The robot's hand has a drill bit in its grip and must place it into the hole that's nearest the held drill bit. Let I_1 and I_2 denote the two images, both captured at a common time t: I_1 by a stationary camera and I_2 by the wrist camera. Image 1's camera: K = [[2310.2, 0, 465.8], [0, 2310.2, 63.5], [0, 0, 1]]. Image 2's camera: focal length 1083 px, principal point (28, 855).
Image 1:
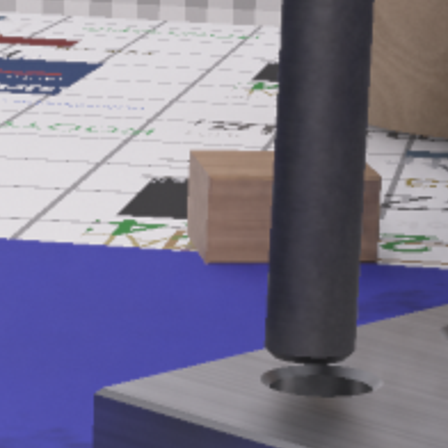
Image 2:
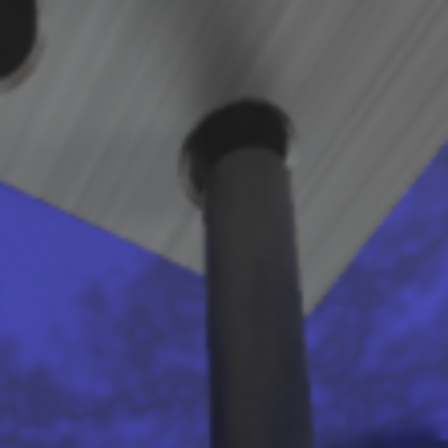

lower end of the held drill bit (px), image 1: (309, 356)
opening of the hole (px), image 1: (321, 380)
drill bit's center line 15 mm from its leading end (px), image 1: (318, 191)
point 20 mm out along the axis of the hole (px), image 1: (330, 162)
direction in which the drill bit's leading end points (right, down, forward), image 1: [-0.06, 1.00, 0.08]
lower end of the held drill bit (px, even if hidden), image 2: (246, 186)
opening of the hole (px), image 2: (237, 160)
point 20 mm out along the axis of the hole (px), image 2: (257, 305)
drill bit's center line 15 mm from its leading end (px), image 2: (252, 295)
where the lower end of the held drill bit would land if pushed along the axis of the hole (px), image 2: (244, 171)
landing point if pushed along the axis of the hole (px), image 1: (308, 381)
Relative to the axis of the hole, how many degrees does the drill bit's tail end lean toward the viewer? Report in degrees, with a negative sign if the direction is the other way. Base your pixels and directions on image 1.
-2.7
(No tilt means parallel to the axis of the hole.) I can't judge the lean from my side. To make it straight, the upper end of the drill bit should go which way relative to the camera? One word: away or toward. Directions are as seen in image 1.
toward
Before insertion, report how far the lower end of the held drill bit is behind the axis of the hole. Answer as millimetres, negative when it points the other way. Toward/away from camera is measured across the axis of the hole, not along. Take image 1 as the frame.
-0.5
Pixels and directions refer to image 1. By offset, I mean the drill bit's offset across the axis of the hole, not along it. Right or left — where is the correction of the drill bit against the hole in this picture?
Right
